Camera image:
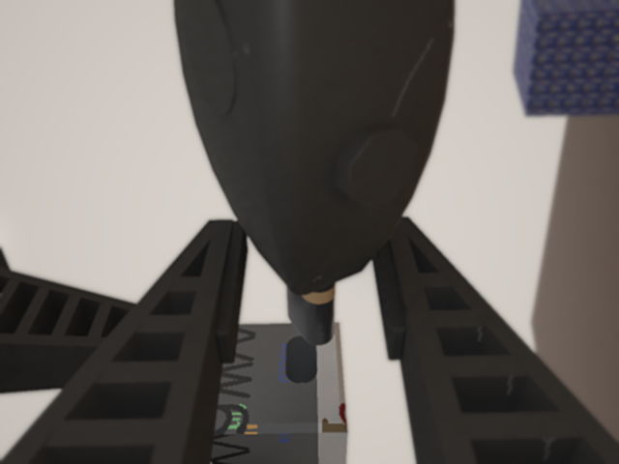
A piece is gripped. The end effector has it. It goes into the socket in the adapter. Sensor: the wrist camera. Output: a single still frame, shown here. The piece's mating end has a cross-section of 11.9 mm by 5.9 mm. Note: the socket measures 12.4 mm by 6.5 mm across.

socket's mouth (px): (301, 358)
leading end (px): (310, 324)
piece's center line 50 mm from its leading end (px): (306, 64)
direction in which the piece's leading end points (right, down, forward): [0.01, 0.81, 0.58]
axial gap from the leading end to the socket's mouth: 11 mm
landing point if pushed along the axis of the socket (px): (310, 361)

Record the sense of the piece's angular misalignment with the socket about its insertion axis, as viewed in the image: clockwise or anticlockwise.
anticlockwise

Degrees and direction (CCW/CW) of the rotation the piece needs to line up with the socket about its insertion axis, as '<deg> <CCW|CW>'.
30 CW

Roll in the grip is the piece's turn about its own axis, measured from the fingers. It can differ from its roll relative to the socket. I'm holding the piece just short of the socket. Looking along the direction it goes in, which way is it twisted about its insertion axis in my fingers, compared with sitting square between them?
Counterclockwise

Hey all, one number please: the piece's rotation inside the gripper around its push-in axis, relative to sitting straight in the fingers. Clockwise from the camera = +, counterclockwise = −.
-30°

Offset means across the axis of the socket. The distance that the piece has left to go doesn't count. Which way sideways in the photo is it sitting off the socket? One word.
right

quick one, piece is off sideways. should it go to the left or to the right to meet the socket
to the left

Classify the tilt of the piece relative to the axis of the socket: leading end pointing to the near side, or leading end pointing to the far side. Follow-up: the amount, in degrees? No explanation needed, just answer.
near side, 1°

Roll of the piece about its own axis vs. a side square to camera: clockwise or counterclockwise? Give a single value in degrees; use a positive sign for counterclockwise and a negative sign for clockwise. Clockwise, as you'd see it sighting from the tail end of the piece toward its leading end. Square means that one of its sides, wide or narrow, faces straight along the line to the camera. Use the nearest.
30

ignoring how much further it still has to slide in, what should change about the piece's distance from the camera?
make it farther

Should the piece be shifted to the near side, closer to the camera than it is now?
No
